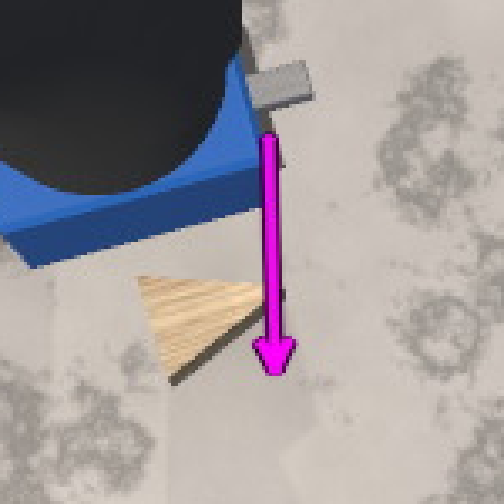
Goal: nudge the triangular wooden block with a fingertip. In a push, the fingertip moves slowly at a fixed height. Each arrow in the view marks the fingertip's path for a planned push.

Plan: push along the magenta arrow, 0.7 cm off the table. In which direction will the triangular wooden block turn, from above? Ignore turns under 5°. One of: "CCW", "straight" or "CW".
CW
